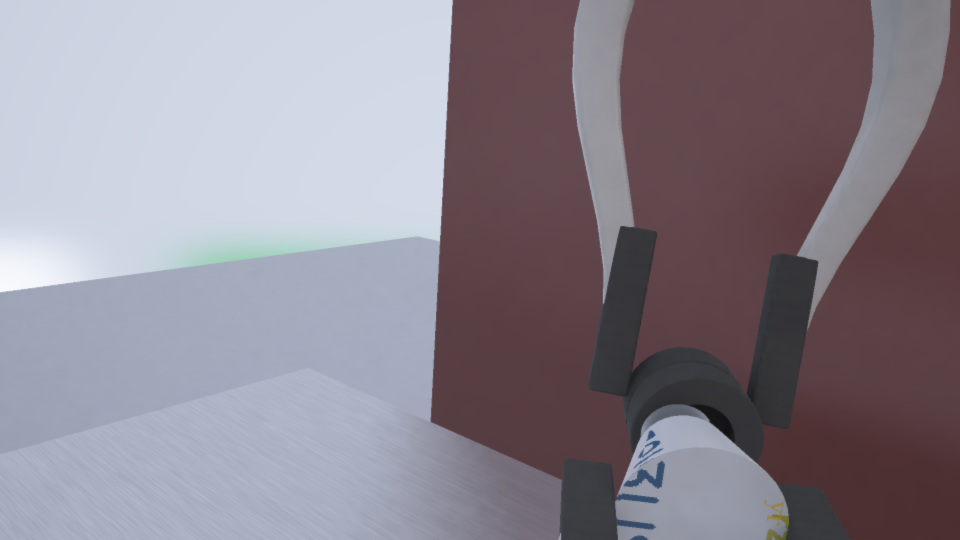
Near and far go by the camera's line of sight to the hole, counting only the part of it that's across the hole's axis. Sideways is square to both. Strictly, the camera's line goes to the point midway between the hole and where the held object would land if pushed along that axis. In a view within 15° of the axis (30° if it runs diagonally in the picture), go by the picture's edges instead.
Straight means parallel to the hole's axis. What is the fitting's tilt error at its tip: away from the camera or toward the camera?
The tip is off by 5° toward the camera.

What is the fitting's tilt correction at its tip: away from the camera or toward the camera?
The tip needs 5° away from the camera.

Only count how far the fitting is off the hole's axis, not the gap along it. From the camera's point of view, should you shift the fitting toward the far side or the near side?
The far side

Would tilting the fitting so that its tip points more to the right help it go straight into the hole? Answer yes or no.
no

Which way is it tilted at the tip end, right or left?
right

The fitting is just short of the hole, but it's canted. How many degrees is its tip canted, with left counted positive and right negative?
-3°

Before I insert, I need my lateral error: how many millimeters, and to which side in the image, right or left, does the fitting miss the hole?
3.8 mm, left

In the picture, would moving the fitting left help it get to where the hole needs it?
No

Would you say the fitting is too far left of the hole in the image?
Yes
